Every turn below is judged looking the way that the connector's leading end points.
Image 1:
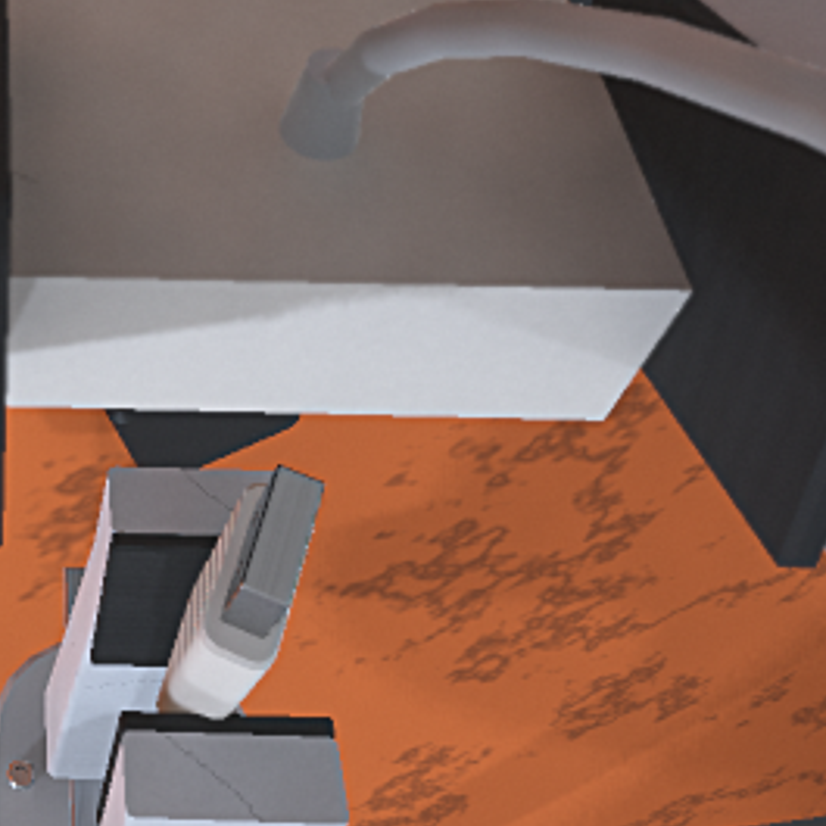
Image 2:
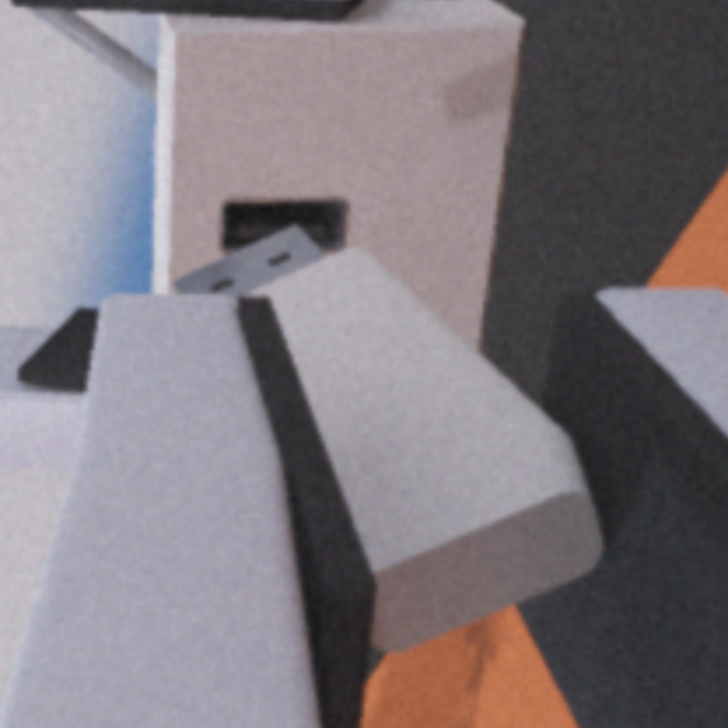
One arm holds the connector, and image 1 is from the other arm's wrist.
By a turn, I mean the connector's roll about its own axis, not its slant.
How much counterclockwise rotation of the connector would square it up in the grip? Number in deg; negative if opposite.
-22.0

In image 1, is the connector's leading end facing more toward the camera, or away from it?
toward

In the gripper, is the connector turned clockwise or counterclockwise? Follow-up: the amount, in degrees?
22.0° counterclockwise
